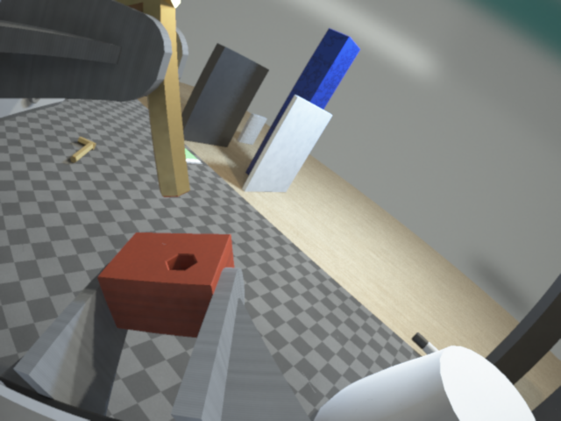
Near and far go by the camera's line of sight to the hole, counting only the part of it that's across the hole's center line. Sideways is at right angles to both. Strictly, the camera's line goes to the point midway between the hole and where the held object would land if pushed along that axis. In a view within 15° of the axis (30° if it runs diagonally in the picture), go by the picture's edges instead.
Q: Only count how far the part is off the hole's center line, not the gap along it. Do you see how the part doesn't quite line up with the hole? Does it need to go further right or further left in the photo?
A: It needs to go further left.
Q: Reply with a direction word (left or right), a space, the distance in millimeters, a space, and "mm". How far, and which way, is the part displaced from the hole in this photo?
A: right 1 mm
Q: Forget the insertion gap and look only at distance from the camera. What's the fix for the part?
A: Move it away from the camera.
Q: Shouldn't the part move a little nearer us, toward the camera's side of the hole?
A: No
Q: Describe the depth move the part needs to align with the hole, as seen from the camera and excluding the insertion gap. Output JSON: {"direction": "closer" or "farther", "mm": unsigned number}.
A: {"direction": "farther", "mm": 2}
